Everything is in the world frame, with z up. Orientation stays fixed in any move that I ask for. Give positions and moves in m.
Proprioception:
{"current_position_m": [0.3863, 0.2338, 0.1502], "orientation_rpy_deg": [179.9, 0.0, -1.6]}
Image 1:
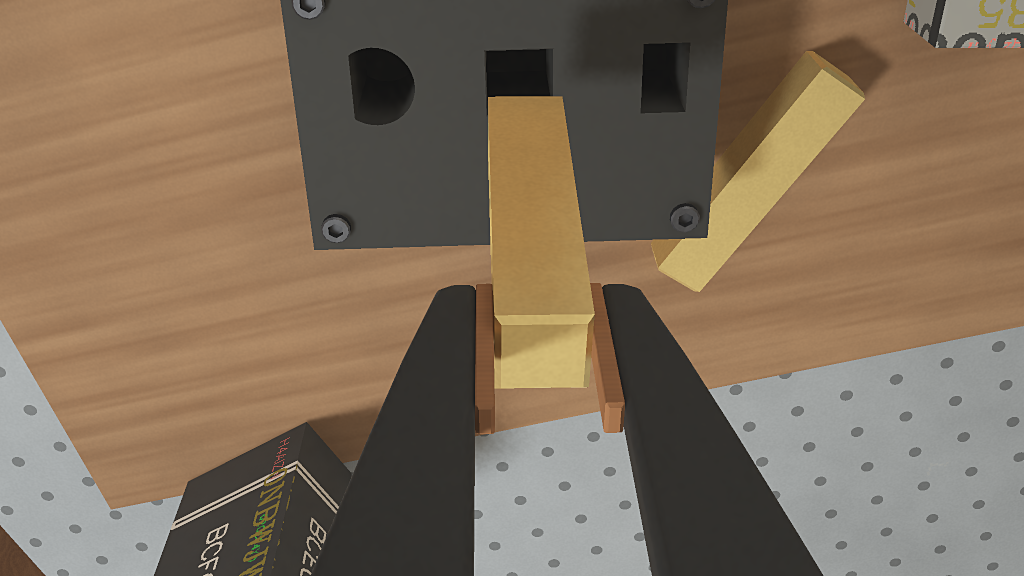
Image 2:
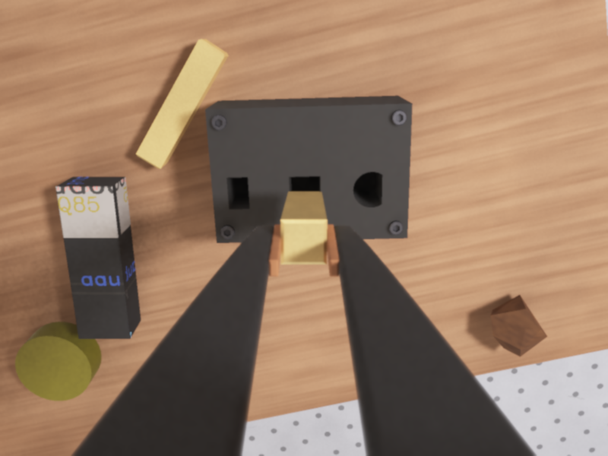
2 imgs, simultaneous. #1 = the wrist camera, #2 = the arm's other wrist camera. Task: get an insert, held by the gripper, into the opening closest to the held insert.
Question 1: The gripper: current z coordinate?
0.1502

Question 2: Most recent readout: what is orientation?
[179.9, 0.0, -1.6]

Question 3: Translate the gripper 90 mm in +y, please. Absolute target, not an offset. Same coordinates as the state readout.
[0.3863, 0.3238, 0.1502]
